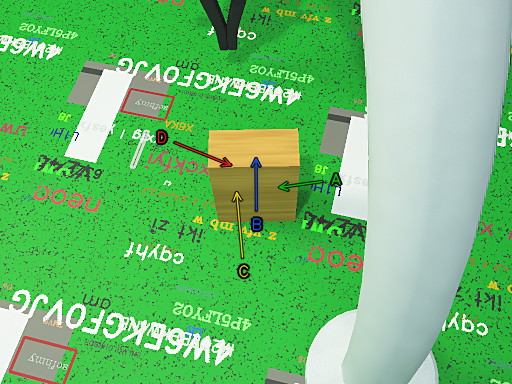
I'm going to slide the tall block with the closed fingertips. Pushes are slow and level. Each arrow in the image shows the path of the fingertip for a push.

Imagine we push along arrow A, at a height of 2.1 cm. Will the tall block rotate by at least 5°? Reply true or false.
false
